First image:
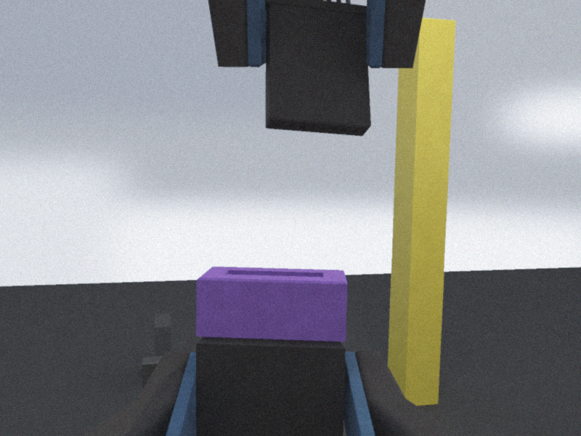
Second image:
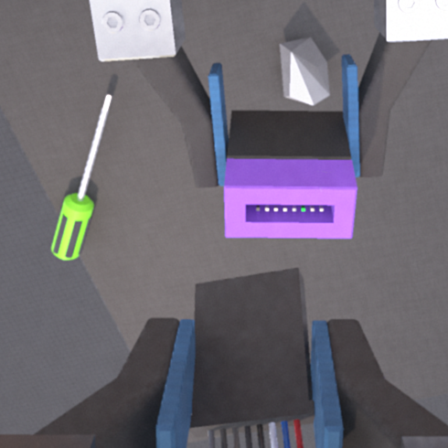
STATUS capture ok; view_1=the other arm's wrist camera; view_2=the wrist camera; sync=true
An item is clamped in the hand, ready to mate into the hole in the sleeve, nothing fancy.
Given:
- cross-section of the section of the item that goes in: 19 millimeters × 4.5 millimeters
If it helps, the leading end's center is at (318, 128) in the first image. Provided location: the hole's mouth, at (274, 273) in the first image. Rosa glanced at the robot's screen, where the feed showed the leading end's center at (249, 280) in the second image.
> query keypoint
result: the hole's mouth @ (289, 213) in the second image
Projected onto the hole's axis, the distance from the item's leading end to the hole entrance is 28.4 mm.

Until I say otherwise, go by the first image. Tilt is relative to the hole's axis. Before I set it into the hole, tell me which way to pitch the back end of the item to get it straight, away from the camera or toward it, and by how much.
Toward the camera by 20°
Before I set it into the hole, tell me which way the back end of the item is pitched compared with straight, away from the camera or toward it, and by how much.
Away from the camera by 20°
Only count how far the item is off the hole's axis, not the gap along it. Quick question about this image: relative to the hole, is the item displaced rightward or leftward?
It's displaced rightward.
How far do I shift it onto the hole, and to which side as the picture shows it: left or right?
7.8 mm to the left
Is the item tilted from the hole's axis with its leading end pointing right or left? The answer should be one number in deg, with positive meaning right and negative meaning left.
2
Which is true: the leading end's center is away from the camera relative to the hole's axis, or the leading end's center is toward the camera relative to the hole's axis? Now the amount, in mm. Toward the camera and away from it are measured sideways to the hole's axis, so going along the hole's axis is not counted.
6.3 mm toward
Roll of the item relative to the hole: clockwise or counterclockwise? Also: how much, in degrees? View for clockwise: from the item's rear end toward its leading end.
15° counterclockwise
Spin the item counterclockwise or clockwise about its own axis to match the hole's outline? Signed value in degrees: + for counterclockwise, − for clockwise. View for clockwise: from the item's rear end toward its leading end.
-15
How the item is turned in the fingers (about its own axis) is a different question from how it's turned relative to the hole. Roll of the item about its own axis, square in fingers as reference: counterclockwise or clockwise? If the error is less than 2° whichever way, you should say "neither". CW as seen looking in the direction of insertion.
Counterclockwise
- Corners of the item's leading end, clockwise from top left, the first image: (269, 118), (371, 127), (363, 137), (265, 129)
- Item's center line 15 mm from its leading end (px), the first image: (316, 56)
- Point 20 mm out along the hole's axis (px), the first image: (276, 173)
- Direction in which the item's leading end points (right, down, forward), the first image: [0.01, 0.96, -0.27]
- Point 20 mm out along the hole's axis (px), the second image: (292, 274)
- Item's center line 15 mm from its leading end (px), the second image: (251, 360)
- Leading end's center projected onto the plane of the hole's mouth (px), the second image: (252, 191)
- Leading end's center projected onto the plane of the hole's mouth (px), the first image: (314, 280)
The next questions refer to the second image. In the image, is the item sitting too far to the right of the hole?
No
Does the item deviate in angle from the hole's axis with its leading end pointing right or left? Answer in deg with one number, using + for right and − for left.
-2
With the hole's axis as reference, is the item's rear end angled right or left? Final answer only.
Right
